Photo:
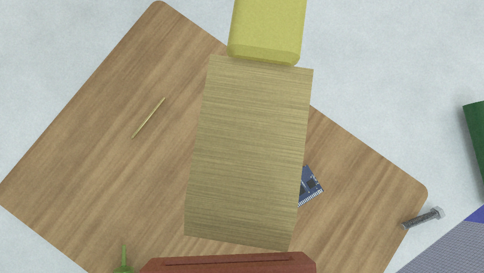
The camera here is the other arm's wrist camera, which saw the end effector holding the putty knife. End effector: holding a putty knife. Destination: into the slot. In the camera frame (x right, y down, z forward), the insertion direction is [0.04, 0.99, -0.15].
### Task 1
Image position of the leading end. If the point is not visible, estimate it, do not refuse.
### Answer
(235, 243)

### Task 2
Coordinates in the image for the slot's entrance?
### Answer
(227, 260)

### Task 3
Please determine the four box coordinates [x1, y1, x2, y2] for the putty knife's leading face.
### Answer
[184, 234, 286, 252]

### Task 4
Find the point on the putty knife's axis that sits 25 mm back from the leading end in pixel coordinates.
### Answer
(249, 143)

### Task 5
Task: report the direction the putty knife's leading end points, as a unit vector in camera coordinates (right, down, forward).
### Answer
[-0.16, 0.98, -0.15]

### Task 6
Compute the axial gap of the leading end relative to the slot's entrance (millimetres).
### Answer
3.3

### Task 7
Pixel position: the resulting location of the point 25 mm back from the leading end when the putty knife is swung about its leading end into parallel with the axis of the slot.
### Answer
(230, 142)

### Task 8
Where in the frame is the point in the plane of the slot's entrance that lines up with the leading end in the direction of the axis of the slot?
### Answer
(235, 257)

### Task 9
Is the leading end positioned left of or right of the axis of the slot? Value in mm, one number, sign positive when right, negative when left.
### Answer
2.1

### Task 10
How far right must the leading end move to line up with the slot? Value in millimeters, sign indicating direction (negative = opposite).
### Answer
-2.1

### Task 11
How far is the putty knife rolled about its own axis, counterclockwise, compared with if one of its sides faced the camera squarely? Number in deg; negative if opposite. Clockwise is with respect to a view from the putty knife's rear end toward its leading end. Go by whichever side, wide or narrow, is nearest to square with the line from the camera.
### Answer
4

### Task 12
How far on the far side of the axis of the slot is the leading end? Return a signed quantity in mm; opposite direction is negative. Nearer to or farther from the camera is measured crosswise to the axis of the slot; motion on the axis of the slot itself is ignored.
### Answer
2.8

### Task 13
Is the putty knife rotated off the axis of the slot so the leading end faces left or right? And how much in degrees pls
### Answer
11 deg left

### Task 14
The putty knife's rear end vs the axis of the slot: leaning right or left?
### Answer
Right
